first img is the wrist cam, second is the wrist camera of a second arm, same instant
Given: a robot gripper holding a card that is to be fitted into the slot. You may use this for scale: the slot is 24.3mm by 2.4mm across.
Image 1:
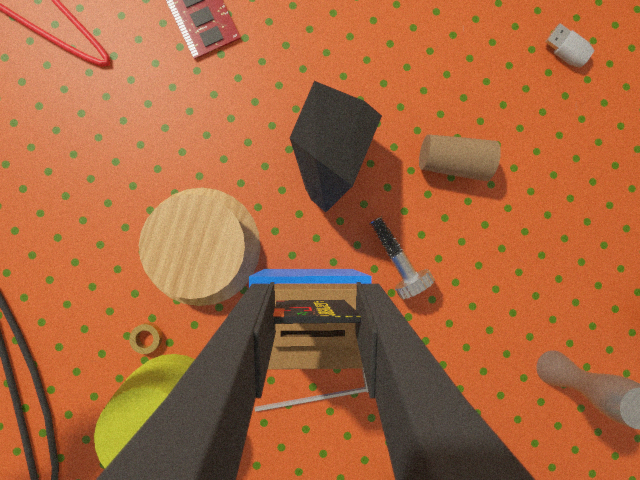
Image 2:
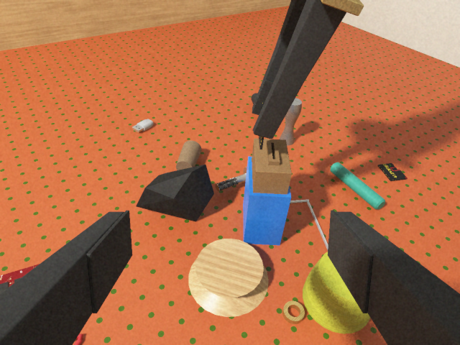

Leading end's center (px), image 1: (310, 302)
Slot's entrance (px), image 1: (312, 333)
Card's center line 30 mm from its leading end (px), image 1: (317, 318)
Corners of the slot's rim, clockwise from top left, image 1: (280, 330), (344, 330), (344, 336), (280, 337)
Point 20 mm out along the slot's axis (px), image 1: (314, 346)
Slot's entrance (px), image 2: (273, 150)
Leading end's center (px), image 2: (260, 141)
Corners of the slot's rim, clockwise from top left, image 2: (271, 142), (273, 142), (275, 159), (272, 159)
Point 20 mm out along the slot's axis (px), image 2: (276, 132)
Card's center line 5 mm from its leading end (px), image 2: (260, 137)
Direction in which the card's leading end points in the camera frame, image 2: [-0.06, 0.78, 0.62]
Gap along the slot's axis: 10 mm
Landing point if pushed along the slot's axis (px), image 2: (259, 150)
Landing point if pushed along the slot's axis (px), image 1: (310, 299)
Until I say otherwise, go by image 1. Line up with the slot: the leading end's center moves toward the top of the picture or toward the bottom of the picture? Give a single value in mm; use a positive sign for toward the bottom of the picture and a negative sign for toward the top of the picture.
13
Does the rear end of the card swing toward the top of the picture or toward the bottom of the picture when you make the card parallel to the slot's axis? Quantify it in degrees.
0°
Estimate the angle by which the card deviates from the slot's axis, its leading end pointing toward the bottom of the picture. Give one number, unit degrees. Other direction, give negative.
0
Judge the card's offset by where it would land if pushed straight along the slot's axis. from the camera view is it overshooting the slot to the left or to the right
to the left
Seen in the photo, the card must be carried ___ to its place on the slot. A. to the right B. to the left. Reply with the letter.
A
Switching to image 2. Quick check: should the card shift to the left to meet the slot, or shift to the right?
It should shift to the right.
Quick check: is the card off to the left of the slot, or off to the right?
It's off to the left.
